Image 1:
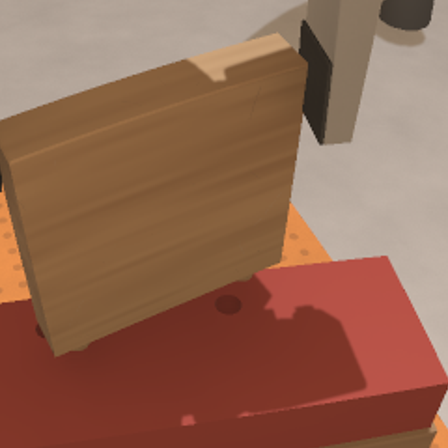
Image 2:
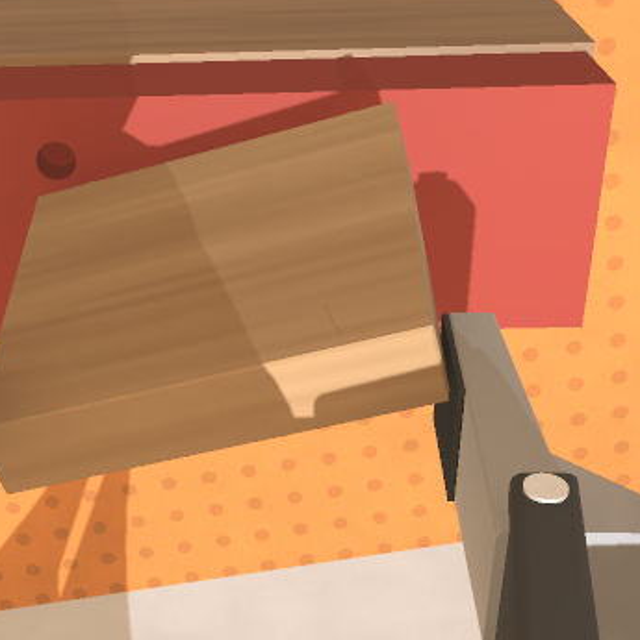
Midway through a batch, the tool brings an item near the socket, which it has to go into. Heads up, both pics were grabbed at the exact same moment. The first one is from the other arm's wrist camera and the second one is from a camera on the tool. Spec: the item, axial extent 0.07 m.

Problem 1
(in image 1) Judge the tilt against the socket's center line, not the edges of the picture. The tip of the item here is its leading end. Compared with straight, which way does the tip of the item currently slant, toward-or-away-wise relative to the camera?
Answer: Away from the camera
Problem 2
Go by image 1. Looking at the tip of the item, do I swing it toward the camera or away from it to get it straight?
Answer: Toward
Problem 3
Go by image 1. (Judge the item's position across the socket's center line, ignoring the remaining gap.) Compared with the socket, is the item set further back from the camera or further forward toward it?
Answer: Further back
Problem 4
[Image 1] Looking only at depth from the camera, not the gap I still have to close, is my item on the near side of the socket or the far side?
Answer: It's on the far side.
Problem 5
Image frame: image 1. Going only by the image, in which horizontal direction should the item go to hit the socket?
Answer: Leftward
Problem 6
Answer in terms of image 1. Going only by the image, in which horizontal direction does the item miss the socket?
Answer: Rightward
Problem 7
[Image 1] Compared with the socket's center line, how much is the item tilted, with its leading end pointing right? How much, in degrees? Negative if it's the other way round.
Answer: +1.6
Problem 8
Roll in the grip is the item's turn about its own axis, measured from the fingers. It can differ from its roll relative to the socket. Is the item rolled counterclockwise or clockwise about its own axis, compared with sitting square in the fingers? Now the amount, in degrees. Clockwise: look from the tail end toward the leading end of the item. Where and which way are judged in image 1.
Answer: counterclockwise, 16.1 degrees
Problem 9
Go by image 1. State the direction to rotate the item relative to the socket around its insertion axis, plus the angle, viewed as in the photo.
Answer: clockwise, 16.3°
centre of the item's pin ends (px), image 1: (161, 306)
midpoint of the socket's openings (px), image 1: (139, 316)
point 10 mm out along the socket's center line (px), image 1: (139, 288)
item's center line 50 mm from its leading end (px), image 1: (156, 163)
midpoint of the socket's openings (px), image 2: (188, 157)
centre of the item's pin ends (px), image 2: (222, 161)
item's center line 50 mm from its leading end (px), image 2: (211, 329)
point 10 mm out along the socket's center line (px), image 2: (188, 178)
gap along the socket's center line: 2 mm
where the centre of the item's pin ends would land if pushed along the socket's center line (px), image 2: (221, 156)
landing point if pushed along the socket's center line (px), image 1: (161, 313)
